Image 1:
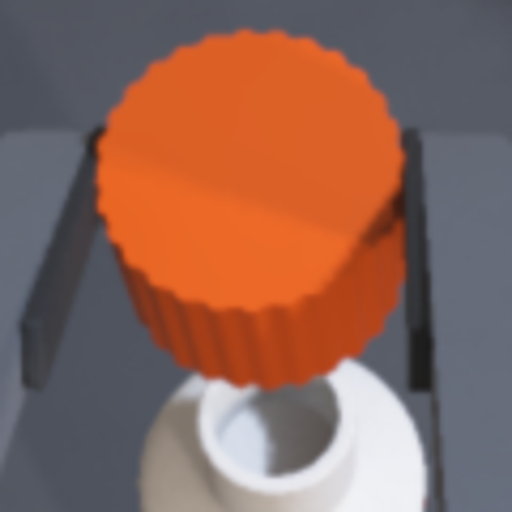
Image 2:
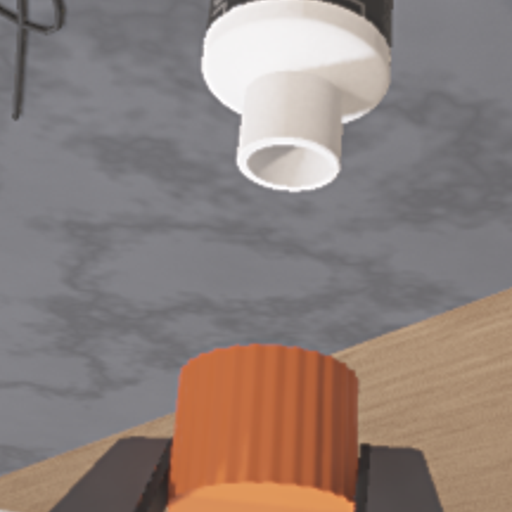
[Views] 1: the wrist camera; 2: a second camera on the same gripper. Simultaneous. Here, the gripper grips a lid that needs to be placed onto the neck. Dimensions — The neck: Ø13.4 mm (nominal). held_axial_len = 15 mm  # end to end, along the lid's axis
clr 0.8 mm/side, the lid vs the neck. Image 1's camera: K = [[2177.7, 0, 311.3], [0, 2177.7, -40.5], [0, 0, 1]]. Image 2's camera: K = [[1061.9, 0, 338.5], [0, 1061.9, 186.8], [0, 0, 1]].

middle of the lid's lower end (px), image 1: [265, 254]
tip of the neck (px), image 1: [276, 415]
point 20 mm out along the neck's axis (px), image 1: [266, 315]
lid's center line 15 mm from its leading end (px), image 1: [248, 167]
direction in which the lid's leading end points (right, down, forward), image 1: [0.06, 0.51, 0.86]
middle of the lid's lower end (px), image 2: [269, 380]
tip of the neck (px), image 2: [288, 166]
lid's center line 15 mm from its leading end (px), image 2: [262, 508]
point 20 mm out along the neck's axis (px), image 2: [276, 308]
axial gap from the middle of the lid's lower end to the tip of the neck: 28.8 mm
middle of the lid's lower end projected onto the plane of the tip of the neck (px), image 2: [287, 169]
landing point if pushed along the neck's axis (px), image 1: [279, 405]

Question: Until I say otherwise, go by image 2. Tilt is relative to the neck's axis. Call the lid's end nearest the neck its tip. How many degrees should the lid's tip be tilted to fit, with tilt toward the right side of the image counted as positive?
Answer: 2°

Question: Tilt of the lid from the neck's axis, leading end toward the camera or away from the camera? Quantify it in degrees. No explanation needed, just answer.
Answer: away, 3°

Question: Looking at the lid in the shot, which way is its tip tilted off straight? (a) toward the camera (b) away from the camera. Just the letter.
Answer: b

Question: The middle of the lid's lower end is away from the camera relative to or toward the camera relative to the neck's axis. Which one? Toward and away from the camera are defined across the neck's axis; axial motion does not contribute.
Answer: away

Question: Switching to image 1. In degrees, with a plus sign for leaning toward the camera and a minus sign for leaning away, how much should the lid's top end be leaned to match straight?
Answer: -3°

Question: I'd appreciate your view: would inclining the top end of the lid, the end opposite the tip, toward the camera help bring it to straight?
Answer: No

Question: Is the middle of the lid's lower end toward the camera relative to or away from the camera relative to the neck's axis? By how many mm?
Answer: away, 0.8 mm

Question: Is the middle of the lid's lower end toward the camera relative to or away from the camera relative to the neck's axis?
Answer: away
